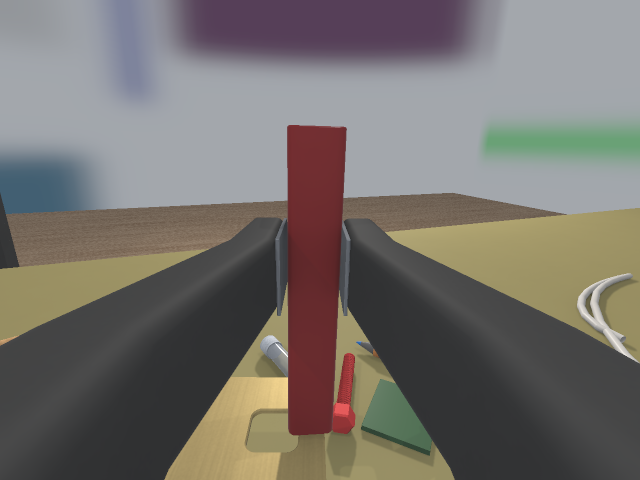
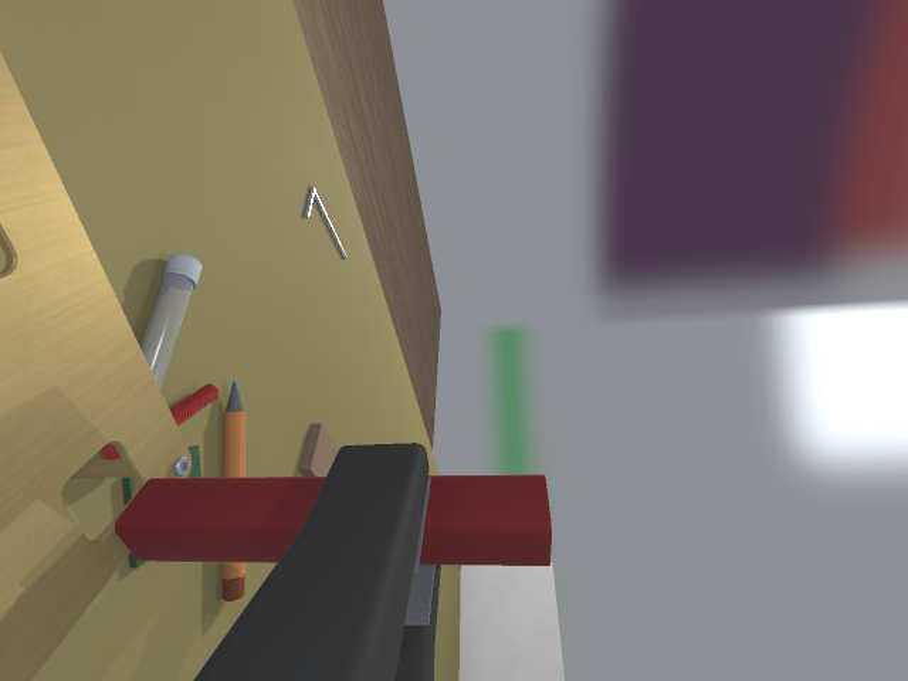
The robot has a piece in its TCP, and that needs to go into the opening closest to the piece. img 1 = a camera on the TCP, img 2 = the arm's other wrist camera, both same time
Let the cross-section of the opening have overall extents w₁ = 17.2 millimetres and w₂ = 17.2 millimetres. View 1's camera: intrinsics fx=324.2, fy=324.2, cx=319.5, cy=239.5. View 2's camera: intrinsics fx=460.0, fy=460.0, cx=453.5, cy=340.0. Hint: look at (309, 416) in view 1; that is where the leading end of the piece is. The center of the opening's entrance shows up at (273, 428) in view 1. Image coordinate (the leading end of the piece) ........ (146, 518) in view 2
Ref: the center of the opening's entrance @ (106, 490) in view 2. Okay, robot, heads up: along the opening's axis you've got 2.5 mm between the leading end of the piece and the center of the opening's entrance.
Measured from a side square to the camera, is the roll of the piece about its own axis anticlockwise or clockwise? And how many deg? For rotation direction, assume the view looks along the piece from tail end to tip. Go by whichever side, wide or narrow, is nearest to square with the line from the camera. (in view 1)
anticlockwise, 4.8°
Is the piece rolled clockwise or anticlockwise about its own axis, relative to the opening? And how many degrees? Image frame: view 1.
anticlockwise, 4.6°
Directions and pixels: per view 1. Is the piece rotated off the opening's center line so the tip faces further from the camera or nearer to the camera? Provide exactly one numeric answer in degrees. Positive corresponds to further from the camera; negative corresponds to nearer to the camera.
0.8
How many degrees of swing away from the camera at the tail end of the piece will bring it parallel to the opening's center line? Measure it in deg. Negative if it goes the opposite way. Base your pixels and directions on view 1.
0.8
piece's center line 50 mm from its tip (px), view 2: (342, 519)
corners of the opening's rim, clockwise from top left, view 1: (253, 409), (299, 409), (297, 451), (243, 451)
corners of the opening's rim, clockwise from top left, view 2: (57, 492), (116, 436), (146, 489), (95, 548)
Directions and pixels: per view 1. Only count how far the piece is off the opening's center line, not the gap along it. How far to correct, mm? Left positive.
12.5 mm
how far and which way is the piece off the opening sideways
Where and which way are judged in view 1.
12.5 mm right
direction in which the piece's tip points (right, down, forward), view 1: [-0.03, 0.95, 0.30]
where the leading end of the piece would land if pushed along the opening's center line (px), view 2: (136, 518)
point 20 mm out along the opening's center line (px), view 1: (272, 380)
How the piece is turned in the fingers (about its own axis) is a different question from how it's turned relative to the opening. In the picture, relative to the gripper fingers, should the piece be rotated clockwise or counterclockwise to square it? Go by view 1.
It should be rotated clockwise.
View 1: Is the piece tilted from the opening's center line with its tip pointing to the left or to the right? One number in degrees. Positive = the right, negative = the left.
-0.4
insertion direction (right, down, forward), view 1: [-0.02, 0.96, 0.28]
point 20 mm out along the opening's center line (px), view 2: (188, 488)
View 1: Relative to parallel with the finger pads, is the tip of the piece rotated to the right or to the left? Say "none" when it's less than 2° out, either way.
none
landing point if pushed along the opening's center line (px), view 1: (309, 422)
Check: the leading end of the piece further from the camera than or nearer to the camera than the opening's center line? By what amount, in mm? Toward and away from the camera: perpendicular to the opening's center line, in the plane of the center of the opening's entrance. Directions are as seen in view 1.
further, 1.8 mm
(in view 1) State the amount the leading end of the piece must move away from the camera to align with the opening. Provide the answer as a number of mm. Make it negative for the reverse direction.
-1.8
